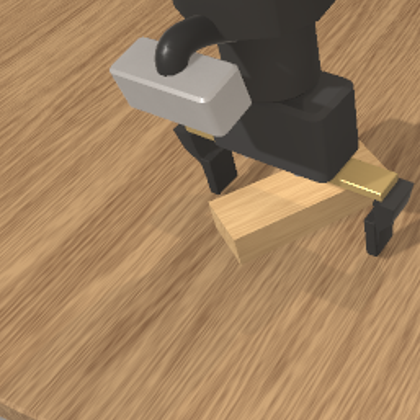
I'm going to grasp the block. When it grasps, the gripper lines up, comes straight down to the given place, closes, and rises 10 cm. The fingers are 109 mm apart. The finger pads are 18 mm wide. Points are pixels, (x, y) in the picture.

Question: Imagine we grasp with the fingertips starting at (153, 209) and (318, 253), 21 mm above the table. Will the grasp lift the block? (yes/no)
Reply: no
